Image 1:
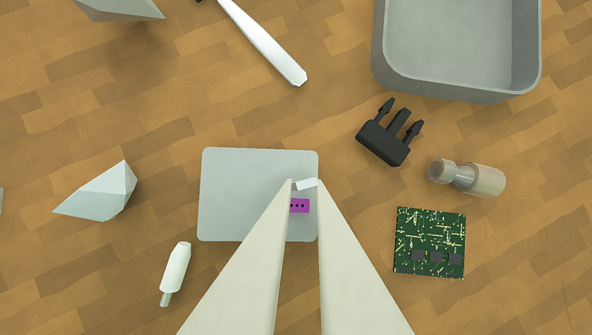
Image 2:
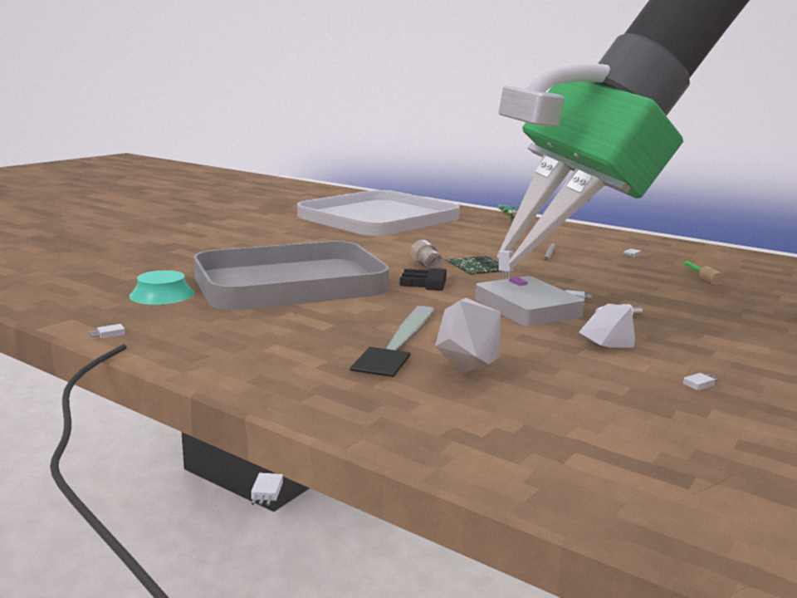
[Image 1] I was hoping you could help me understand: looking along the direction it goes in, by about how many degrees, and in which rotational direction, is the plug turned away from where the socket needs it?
16° counterclockwise
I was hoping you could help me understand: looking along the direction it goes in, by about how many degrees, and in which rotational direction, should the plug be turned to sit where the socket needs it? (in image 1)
16° clockwise
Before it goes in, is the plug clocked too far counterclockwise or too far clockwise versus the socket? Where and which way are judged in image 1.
counterclockwise
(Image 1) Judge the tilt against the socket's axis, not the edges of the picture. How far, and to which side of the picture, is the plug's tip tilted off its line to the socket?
8° to the left
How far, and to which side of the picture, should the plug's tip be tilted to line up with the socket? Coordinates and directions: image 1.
8° to the right
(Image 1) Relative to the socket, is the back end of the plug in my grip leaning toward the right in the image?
Yes
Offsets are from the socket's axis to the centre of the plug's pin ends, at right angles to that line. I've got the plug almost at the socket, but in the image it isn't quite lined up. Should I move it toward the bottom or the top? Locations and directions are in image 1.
bottom
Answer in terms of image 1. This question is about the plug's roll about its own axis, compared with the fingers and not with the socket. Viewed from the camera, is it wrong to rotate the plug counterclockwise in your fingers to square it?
Yes
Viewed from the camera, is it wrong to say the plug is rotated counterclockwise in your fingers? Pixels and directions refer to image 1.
No
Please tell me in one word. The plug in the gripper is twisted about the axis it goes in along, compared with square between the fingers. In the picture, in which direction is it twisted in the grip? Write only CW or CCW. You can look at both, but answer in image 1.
CCW
